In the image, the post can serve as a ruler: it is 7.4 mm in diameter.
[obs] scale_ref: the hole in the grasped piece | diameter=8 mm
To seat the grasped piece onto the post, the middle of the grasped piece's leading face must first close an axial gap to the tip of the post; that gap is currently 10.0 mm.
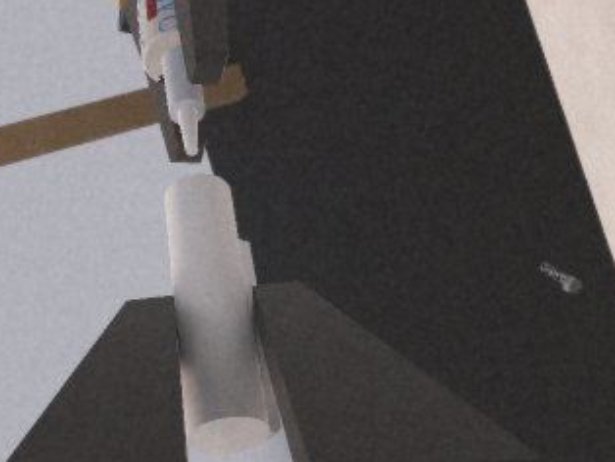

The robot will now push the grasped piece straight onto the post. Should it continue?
Yes. It's lined up and straight, so slide it straight on.
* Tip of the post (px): [192, 151]
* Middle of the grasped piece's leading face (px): [197, 194]
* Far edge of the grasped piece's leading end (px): [200, 214]
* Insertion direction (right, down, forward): [-0.12, -0.71, 0.70]
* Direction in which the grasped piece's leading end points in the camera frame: [-0.12, -0.71, 0.70]
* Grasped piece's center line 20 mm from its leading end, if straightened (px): [210, 294]
